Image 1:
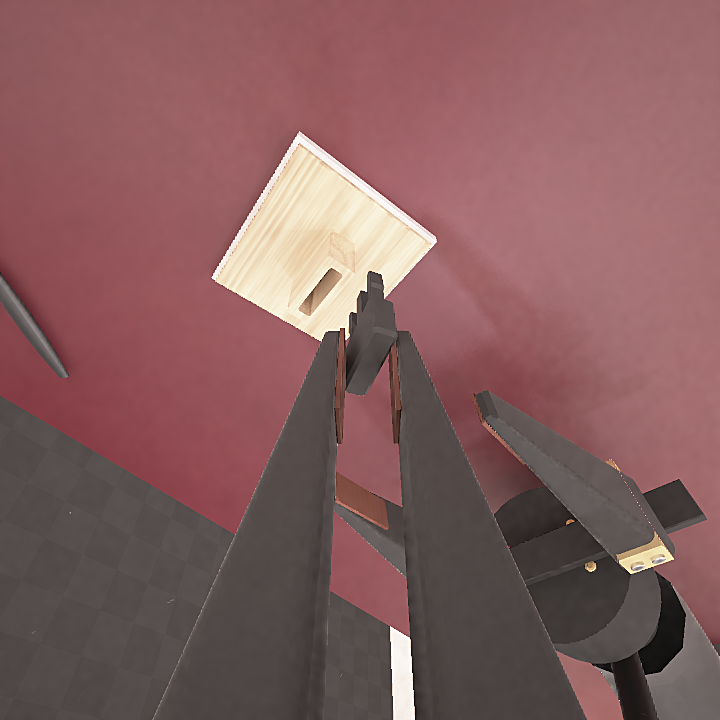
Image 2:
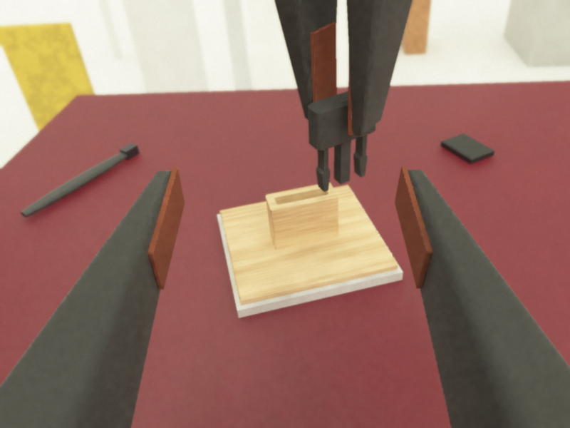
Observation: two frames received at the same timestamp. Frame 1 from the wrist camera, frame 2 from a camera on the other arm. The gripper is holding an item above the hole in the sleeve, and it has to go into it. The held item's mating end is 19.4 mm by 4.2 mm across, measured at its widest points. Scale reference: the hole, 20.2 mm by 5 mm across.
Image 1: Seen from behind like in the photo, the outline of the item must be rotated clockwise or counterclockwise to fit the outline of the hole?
clockwise
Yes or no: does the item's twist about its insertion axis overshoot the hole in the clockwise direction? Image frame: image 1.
No
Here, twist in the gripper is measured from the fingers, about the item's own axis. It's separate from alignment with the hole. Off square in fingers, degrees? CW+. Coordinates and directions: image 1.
+21.6°
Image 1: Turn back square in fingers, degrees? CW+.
-21.6°
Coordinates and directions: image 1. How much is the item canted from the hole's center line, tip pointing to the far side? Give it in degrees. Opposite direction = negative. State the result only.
-0.5
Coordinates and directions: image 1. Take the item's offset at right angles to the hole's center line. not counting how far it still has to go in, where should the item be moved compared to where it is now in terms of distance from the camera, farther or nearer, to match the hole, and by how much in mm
farther, 6 mm
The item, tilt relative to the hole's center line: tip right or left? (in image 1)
Left
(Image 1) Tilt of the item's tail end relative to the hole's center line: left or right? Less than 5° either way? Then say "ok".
ok
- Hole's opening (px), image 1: (319, 292)
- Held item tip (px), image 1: (364, 296)
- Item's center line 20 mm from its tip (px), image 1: (367, 336)
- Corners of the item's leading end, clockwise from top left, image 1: (368, 270), (382, 274), (361, 319), (348, 316)
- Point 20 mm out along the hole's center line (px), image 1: (314, 329)
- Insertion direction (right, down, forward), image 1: [0.00, -0.67, 0.74]
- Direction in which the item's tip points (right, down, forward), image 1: [-0.03, -0.68, 0.73]
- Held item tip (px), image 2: (341, 180)
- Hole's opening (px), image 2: (301, 196)
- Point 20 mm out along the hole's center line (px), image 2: (298, 149)
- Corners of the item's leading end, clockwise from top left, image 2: (317, 186), (358, 170), (365, 175), (324, 192)
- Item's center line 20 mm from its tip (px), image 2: (342, 130)
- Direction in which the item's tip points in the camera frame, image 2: [0.06, 0.77, 0.63]
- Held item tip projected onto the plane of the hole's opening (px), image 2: (341, 202)
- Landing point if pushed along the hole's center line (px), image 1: (364, 279)
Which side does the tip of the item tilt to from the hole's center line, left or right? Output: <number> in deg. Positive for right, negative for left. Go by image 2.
-1.1
